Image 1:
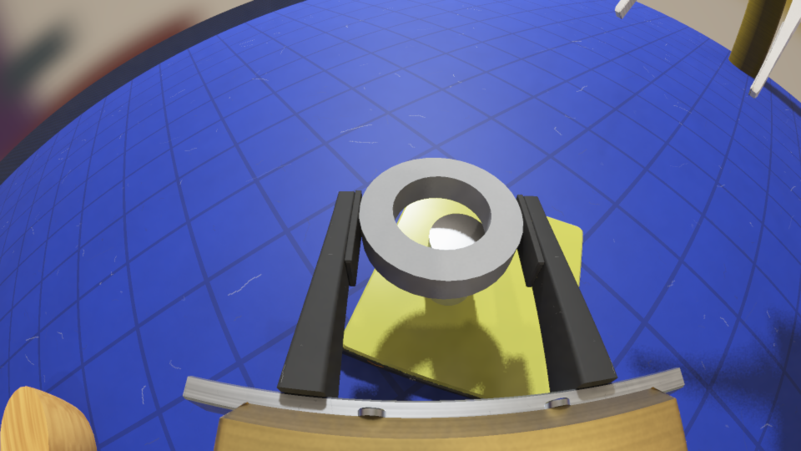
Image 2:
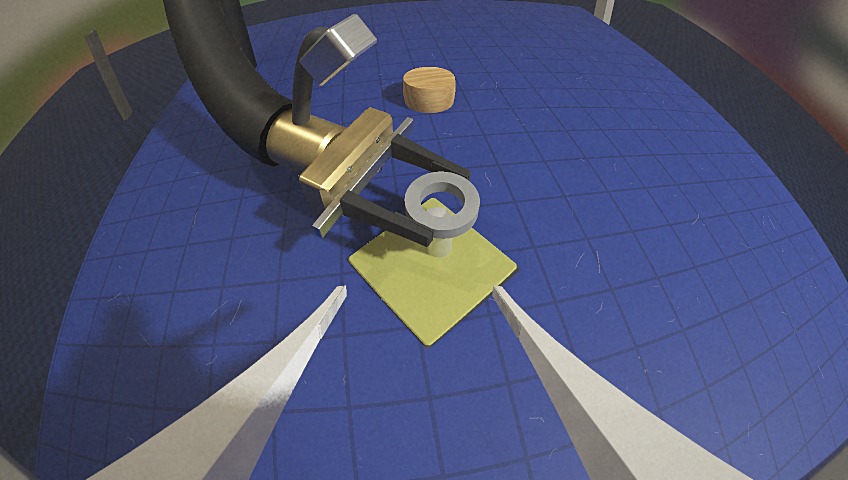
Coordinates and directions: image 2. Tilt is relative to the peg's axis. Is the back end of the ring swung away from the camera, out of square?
No
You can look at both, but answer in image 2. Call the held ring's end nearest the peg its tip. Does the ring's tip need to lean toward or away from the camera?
It needs to lean toward the camera.
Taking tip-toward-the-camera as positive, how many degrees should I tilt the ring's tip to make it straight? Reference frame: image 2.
2 degrees
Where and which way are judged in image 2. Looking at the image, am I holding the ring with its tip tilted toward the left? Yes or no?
Yes
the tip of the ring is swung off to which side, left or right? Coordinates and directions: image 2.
left
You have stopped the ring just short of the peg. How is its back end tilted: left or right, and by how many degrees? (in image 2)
Right, 4°
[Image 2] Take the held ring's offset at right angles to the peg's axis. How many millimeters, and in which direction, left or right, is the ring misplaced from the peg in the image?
3.9 mm, right
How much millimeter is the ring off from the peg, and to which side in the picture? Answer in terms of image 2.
3.9 mm to the right
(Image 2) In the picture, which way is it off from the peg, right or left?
right
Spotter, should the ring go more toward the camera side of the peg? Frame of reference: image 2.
Yes
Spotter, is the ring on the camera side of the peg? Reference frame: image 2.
No
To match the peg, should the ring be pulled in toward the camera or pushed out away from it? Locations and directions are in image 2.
Pulled in
